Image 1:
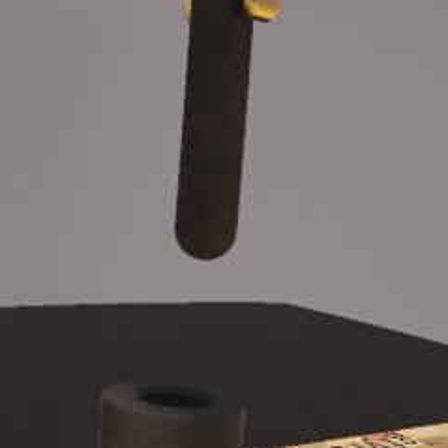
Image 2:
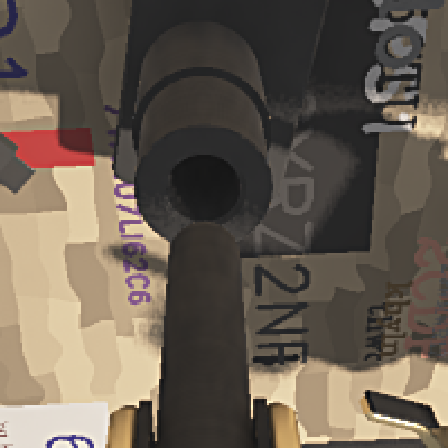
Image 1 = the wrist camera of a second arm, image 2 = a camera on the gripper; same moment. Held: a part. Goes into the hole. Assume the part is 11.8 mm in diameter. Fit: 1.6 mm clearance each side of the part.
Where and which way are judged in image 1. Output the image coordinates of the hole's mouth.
(173, 396)
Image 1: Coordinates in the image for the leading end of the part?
(203, 260)
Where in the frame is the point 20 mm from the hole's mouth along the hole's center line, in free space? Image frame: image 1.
(182, 293)
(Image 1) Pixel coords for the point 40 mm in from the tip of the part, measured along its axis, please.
(219, 52)
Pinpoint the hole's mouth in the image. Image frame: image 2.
(203, 191)
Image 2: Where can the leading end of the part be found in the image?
(204, 239)
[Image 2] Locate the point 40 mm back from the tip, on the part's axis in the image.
(204, 396)
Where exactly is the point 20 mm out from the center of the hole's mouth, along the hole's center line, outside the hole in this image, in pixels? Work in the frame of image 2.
(205, 241)
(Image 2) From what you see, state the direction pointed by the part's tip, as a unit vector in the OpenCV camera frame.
[-0.01, -0.56, 0.83]
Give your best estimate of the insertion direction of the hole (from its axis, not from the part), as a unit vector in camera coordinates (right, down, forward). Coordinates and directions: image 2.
[-0.02, -0.56, 0.83]
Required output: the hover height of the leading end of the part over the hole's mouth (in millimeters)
26 mm
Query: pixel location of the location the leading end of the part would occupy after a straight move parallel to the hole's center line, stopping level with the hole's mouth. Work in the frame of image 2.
(202, 172)
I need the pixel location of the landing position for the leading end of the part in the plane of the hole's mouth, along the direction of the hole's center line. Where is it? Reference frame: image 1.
(191, 394)
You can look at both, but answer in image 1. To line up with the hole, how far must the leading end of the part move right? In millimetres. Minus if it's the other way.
-3
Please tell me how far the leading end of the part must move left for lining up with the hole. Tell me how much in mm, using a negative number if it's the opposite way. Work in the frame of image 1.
3
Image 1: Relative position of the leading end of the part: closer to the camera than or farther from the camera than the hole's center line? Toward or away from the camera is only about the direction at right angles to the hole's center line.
farther
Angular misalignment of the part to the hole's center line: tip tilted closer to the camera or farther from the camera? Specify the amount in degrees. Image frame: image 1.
closer, 1 degree
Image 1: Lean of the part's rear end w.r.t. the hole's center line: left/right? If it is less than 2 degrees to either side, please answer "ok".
ok
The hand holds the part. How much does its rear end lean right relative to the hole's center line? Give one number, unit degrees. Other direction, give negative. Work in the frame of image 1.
0
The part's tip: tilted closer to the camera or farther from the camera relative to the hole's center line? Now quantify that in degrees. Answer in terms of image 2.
0 degrees
